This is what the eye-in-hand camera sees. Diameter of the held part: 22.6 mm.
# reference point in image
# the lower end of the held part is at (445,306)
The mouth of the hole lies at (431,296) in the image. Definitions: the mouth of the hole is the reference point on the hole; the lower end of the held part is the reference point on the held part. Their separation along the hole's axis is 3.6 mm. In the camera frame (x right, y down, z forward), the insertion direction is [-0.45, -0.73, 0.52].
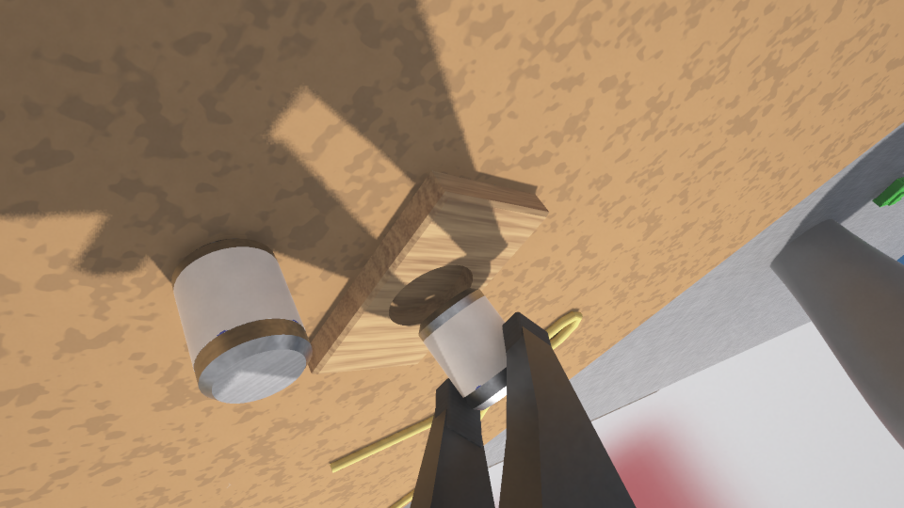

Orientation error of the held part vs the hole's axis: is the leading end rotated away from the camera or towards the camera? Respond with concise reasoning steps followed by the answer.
If it were straight, the held part would be seen about 63° from end-on
It's seen about 84° from end-on
Its rear end leans 84 - 63 = 21° away from the camera, so its leading end points towards the camera
=> towards
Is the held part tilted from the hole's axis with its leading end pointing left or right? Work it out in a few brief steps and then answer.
Leading end at (445,306)
20 mm back along its center line: (486,362)
If it were straight, that would be at (477,362)
The difference has a component of 8.0 px right
At about 3.54 px/mm, that's 8.0 / 3.54 = 2.3 mm
Its rear end leans asin(2.3 / 20) = 7° that way, so its leading end points left
=> left
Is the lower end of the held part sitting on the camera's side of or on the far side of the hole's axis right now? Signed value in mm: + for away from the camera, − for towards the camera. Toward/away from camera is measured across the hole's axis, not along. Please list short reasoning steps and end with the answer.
Leading end at (445,306), hole at (431,296)
Gap along the axis ≈ 3.6 mm
Pushed straight in, it lands at (439,297)
Its miss has a component of 5.0 px away from the camera
Scale that way ≈ 1.59 px/mm
Offset = 5.0 / 1.59 = 3.1 mm
=> 3.1
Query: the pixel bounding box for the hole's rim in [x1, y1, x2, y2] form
[388, 265, 472, 325]
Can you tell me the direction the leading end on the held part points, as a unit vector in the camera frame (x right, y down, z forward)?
[-0.59, -0.79, 0.17]
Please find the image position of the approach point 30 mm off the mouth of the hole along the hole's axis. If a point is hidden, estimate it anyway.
(481,382)
